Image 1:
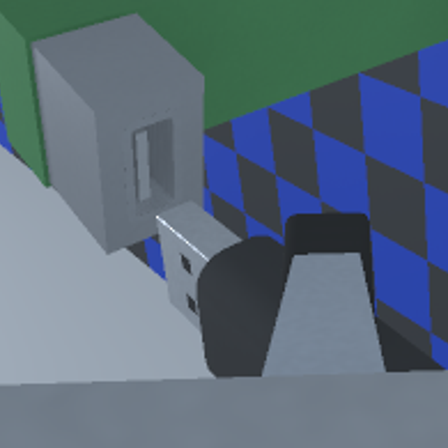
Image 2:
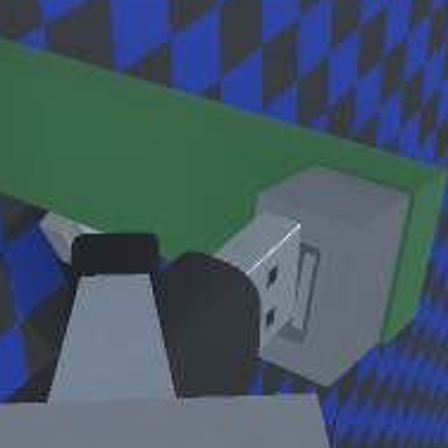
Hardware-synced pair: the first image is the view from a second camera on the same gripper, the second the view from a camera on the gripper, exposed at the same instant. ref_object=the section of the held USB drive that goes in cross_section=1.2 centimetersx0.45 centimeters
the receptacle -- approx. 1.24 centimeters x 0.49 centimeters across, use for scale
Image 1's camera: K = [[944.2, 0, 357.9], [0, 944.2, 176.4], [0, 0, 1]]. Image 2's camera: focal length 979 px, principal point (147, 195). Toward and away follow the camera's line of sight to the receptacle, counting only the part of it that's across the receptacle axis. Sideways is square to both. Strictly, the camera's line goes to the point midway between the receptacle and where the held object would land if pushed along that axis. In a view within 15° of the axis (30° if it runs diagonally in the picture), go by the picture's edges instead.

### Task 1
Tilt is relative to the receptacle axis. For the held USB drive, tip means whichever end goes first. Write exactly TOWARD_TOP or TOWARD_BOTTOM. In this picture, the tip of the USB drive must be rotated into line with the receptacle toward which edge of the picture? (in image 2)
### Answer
TOWARD_BOTTOM

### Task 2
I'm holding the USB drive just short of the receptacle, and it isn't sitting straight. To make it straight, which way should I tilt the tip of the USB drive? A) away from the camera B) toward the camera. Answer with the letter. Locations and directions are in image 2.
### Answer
A

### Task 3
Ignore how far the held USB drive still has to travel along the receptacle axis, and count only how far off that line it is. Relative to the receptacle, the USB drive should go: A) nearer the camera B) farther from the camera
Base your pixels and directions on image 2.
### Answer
B

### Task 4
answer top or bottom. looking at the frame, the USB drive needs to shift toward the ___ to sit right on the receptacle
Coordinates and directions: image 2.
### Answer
bottom

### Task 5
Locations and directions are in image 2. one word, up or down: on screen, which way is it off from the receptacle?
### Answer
up

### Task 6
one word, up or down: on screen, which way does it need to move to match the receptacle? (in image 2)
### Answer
down
